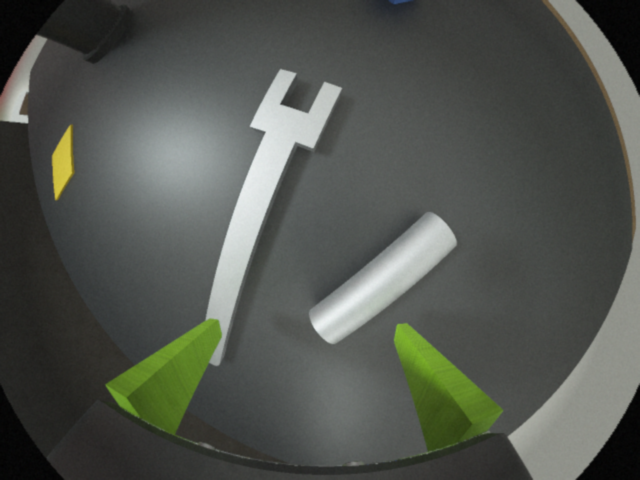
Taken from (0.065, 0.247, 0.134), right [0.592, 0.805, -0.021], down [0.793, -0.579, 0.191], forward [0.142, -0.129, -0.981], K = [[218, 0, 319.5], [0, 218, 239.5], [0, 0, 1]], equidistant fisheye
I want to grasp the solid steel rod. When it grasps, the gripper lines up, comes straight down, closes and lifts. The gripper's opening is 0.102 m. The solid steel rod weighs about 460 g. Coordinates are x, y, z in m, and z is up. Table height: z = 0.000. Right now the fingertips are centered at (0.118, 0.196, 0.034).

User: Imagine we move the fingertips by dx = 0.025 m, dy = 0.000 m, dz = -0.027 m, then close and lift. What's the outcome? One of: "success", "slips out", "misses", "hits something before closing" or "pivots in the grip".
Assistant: slips out

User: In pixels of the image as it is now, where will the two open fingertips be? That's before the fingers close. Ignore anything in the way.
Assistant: (259, 332) and (400, 332)

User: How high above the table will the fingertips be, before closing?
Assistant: 0.007 m

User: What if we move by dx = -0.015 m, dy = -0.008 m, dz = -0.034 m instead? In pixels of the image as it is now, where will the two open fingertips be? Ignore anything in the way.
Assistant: (219, 292) and (361, 297)

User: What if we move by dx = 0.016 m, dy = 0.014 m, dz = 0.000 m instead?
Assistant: (253, 338) and (425, 335)

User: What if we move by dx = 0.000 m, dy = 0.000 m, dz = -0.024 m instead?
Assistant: (235, 308) and (385, 312)

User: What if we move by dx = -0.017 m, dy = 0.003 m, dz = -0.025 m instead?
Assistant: (222, 287) and (376, 291)

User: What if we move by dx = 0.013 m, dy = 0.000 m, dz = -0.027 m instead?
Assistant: (248, 320) and (393, 322)

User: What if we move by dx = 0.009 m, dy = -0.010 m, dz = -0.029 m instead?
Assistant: (236, 320) and (377, 324)

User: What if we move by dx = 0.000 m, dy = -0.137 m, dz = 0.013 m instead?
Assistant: (136, 384) and (230, 418)

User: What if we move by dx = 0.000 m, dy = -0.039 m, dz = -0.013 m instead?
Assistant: (197, 338) and (338, 351)
